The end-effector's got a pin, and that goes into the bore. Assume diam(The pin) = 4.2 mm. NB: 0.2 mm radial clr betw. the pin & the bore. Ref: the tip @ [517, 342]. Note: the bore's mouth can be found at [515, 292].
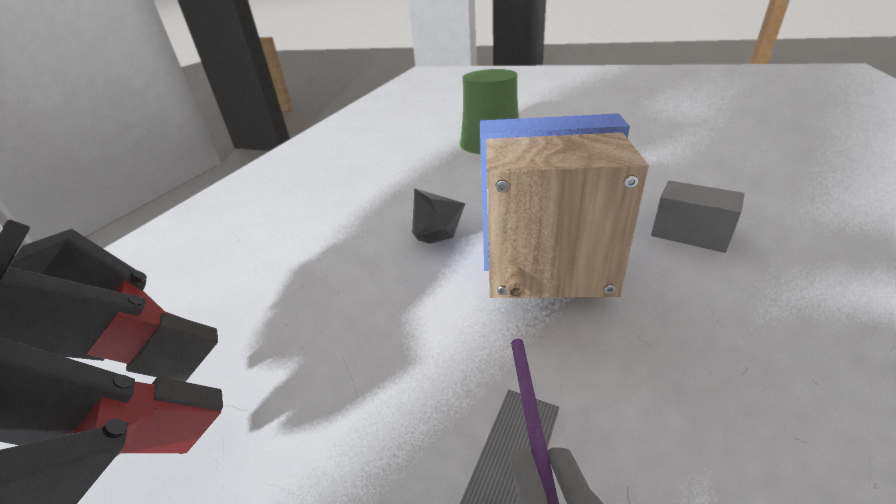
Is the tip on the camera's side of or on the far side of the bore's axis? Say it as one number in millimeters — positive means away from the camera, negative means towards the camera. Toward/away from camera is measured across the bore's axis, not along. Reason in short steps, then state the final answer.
Tip at [517, 342], bore at [515, 292]
Gap along the axis ≈ 29.0 mm
Pushed straight in, it lands at [512, 287]
Its miss has a component of 4.8 px towards the camera
Scale that way ≈ 1.89 px/mm
Offset = 4.8 / 1.89 = 2.5 mm
Answer: -2.5

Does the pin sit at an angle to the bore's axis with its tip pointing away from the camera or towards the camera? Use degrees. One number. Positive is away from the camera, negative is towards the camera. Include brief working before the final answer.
Tip at [517, 342]
50 mm back along its center line: [547, 492]
If it were straight, that would be at [531, 496]
The difference has a component of 2.6 px towards the camera
At about 1.97 px/mm, that's 2.6 / 1.97 = 1.3 mm
Its back end leans asin(1.3 / 50) = 1° that way, so its tip points away from the camera
Answer: 1
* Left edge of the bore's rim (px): [509, 292]
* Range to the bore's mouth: 17.0 cm
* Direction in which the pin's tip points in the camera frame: [-0.01, -0.55, 0.84]
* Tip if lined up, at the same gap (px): [521, 347]
